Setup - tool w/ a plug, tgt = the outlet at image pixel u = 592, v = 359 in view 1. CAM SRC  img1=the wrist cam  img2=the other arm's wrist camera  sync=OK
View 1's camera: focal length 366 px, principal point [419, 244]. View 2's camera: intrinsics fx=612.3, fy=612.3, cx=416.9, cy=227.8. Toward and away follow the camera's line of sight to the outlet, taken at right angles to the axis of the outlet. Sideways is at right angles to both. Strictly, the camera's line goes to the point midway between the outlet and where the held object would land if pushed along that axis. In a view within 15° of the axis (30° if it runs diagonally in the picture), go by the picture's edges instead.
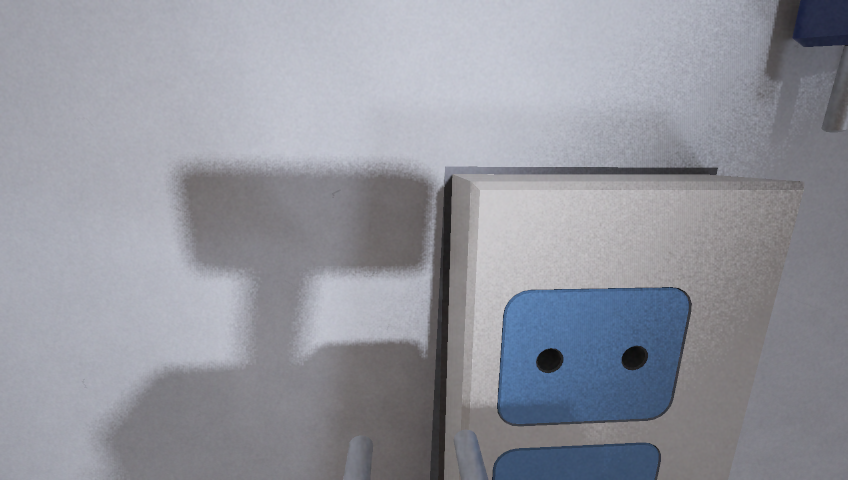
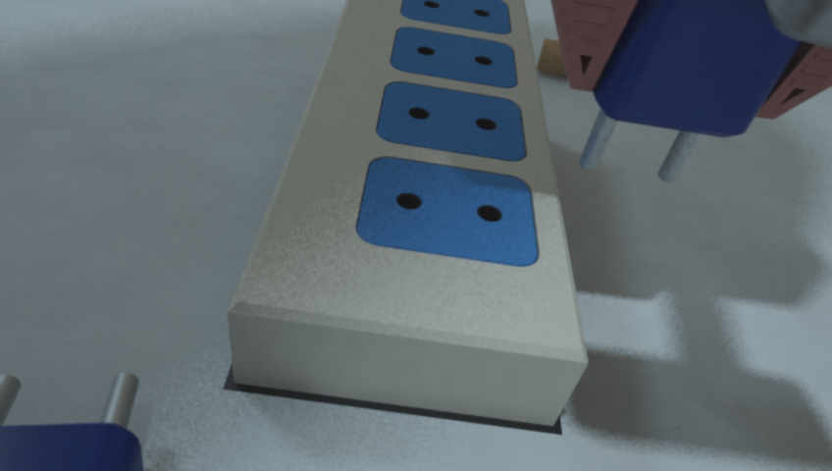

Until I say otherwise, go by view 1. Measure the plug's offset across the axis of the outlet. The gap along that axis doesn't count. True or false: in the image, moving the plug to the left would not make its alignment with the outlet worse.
False
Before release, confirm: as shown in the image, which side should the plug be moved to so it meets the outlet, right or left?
Right
